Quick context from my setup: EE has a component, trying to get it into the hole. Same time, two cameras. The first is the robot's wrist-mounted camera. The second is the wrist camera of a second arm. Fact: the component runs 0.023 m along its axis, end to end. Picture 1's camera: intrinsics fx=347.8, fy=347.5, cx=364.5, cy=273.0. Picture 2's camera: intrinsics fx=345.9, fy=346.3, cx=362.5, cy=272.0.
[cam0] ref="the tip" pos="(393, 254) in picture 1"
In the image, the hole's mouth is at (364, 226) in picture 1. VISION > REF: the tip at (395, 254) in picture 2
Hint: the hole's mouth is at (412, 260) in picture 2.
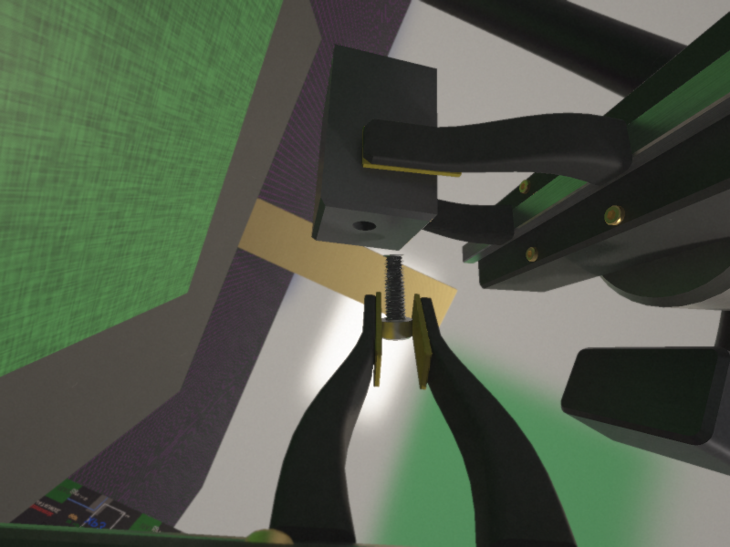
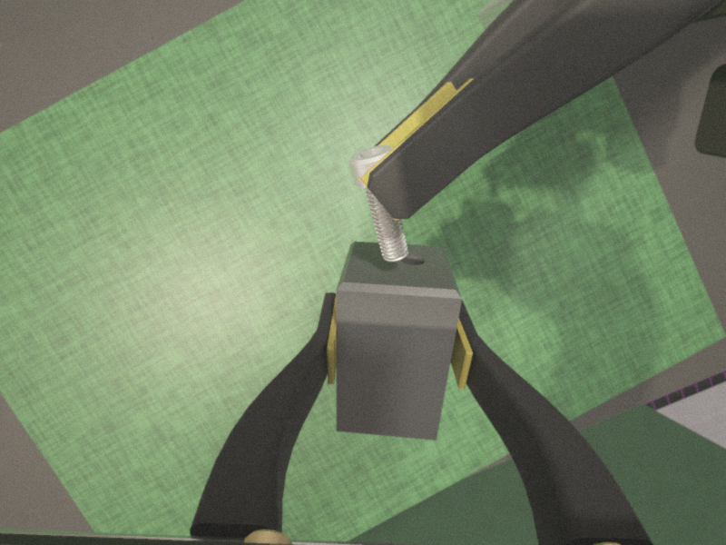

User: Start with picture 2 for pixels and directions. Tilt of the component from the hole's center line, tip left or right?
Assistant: right

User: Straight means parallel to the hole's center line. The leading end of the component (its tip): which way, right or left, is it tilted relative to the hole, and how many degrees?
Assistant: Right, 15°
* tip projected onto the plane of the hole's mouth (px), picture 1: (394, 236)

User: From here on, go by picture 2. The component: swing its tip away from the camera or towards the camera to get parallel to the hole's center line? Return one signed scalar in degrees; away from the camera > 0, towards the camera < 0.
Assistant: -10
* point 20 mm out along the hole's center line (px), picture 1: (360, 301)
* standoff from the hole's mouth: 5 mm
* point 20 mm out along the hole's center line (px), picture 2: (420, 181)
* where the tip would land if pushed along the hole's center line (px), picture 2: (393, 275)
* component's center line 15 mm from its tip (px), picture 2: (380, 192)

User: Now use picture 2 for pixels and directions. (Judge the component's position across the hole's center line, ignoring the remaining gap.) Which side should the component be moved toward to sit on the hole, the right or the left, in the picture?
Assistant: right

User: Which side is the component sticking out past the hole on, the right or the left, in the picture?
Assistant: left
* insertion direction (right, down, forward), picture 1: [0.05, -0.97, 0.25]

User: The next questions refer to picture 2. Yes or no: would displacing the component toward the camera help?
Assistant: No
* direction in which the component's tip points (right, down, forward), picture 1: [-0.03, -1.00, -0.05]
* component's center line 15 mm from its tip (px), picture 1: (395, 308)
